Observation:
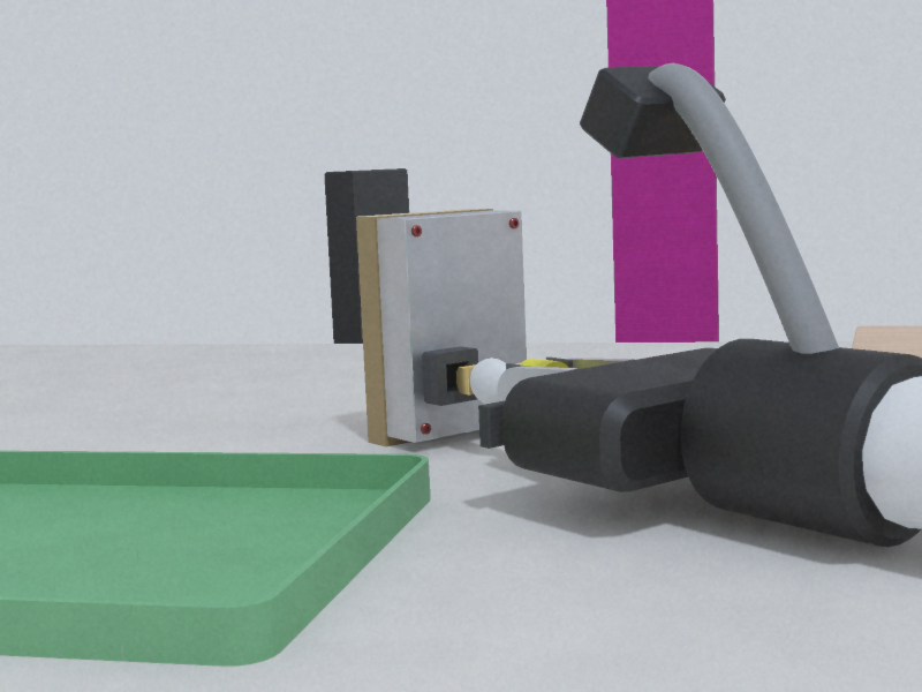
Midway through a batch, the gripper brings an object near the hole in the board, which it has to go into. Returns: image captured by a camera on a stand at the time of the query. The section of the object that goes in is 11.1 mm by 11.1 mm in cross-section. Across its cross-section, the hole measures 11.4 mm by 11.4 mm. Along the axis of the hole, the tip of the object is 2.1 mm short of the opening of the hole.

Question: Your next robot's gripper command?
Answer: It's lined up and straight, so push it straight in.
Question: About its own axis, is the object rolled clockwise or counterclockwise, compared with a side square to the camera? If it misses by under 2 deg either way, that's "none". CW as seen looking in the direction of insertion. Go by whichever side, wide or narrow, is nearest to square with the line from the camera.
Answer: Counterclockwise
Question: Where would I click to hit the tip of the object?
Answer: [461, 377]
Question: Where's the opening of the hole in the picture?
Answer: [458, 376]
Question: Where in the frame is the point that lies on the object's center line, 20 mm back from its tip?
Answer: [490, 382]
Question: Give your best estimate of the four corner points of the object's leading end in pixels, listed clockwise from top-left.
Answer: [456, 372], [466, 370], [466, 382], [456, 384]
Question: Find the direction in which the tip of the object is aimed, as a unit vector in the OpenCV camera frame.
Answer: [-0.61, -0.08, 0.79]
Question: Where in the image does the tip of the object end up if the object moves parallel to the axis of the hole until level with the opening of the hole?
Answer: [458, 376]
